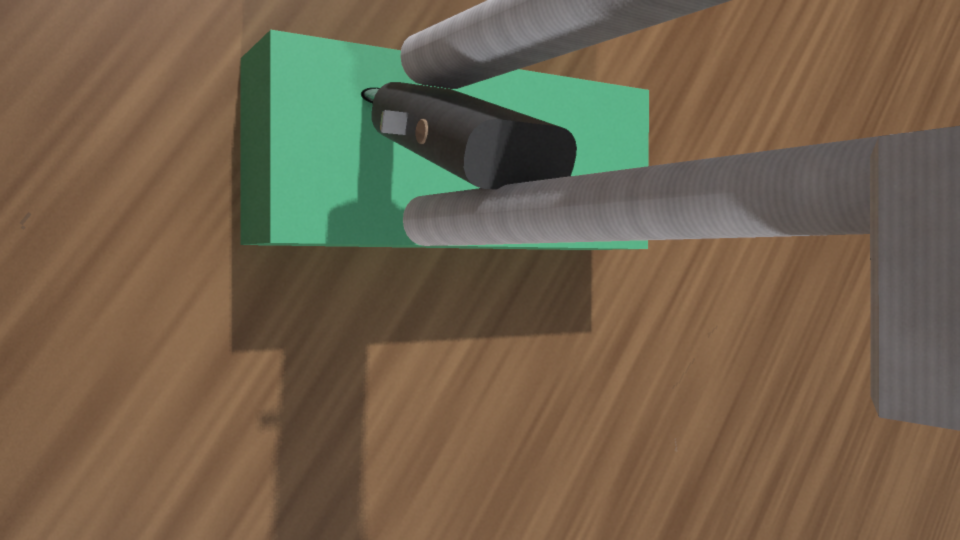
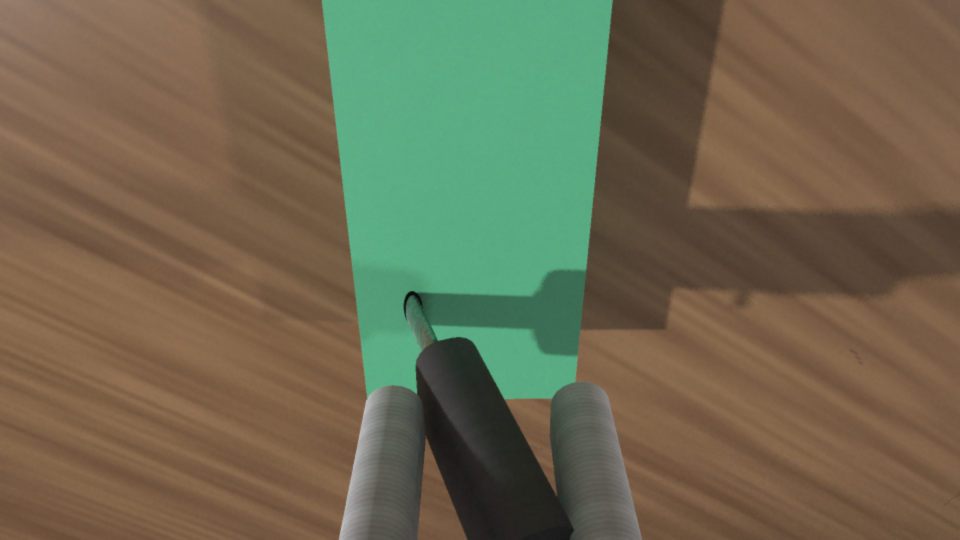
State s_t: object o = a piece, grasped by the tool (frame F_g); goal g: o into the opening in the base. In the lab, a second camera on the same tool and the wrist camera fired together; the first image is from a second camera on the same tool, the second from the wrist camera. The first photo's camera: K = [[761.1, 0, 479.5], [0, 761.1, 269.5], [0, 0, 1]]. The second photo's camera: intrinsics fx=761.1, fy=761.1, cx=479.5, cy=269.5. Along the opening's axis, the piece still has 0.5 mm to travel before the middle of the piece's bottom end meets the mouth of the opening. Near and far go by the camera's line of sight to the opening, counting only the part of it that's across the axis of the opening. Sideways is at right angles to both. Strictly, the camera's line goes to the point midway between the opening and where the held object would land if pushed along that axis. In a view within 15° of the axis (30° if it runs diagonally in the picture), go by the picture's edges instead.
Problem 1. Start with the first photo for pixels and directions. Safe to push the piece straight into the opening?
No. Swing the piece's rear end 17° up in the image and 10° farther from the camera, pivoting on its tip. Then guide it straight in.
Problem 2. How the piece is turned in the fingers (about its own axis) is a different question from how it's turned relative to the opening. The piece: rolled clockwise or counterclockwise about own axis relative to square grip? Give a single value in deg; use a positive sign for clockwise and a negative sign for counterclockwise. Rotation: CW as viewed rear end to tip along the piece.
+1
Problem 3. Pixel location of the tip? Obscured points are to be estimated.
(380, 95)
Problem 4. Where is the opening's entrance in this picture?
(379, 96)
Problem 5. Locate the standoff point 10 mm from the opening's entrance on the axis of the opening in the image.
(407, 83)
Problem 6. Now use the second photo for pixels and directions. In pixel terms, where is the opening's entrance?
(413, 308)
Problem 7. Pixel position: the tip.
(413, 310)
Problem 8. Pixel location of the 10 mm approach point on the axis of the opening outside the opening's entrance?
(407, 358)
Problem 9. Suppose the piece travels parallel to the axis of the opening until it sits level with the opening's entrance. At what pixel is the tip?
(413, 308)
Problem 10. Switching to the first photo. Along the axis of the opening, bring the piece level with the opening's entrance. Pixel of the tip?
(379, 96)
